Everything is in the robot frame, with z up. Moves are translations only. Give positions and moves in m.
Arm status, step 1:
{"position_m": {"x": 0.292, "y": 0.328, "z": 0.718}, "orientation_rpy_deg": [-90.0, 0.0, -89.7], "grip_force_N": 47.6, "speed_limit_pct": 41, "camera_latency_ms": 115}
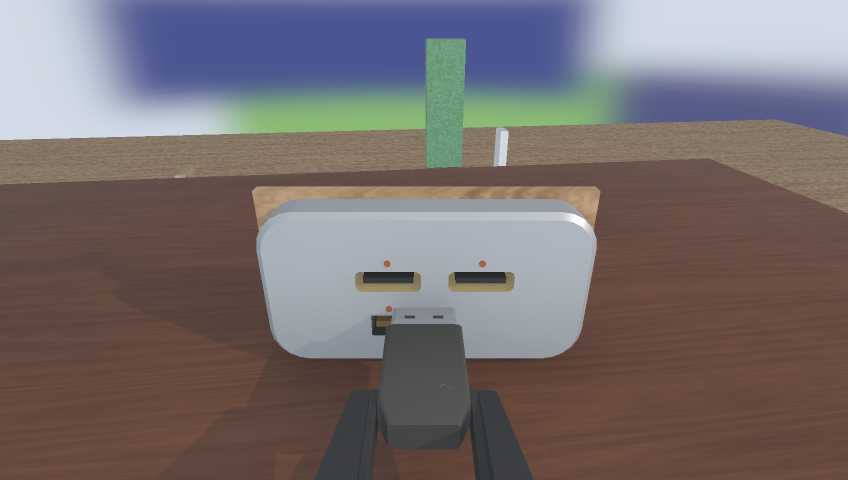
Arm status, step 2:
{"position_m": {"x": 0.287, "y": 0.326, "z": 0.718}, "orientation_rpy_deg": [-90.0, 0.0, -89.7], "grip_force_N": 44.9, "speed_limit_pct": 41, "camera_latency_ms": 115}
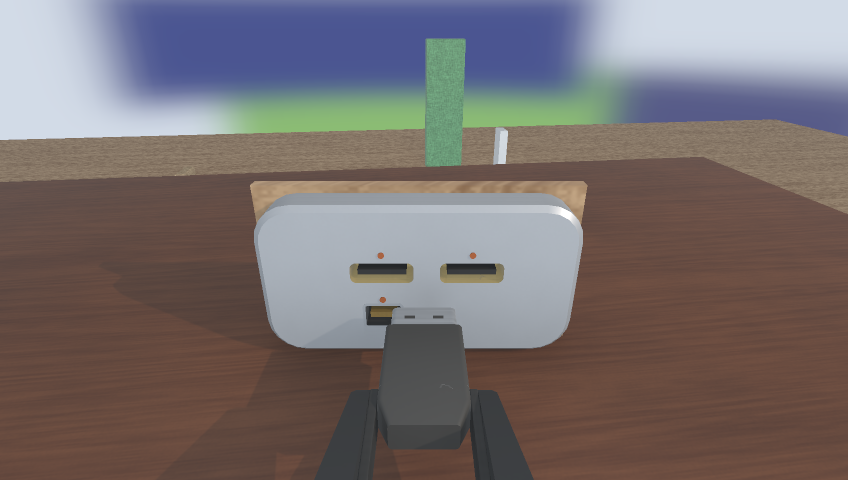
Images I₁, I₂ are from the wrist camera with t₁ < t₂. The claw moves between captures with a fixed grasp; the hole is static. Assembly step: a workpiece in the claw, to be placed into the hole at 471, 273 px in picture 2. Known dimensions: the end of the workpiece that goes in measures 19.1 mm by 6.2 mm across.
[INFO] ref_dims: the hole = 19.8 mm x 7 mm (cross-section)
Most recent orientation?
[-90.0, 0.0, -89.7]
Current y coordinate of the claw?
0.326
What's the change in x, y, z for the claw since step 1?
{"x": -0.005, "y": -0.002, "z": 0.000}
